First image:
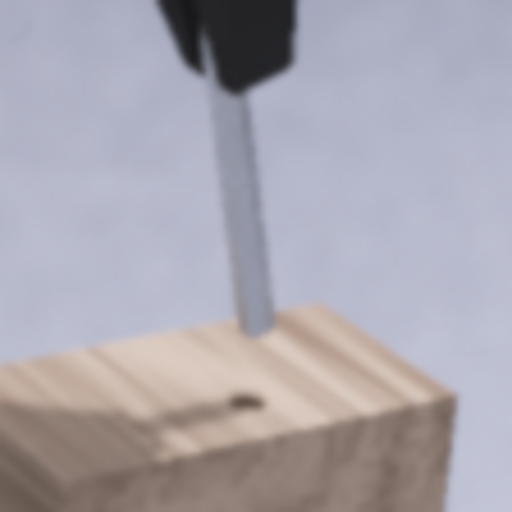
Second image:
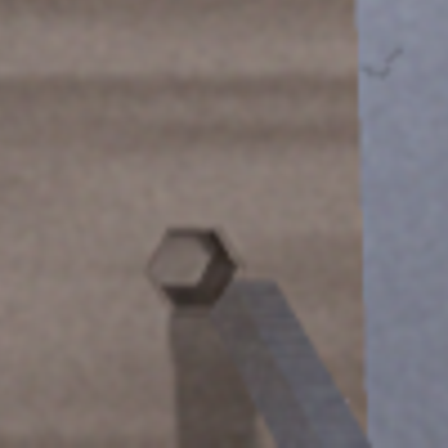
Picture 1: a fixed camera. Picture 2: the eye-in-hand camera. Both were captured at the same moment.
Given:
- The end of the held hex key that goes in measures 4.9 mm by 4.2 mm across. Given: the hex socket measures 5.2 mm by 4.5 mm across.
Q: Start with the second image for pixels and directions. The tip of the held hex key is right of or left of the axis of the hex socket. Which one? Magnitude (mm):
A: Right, 1 mm
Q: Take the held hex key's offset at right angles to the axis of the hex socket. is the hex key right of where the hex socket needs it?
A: yes
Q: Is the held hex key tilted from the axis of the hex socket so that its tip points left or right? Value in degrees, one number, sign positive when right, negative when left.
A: -1.5
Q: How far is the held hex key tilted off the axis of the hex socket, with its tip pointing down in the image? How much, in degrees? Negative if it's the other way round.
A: -13.6
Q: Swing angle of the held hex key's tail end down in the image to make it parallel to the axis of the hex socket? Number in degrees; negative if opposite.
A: -13.6
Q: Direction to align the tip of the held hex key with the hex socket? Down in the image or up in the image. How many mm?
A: 0 mm
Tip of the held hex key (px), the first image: (257, 329)
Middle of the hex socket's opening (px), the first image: (246, 400)
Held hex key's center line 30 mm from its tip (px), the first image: (232, 124)
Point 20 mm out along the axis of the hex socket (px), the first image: (259, 257)
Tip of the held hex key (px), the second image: (250, 311)
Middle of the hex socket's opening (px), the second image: (196, 271)
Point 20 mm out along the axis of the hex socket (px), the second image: (283, 364)
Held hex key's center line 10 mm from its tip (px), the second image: (301, 404)
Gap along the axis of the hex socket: 10 mm
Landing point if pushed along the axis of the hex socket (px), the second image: (207, 267)
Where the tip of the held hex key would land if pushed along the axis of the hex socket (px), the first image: (251, 402)
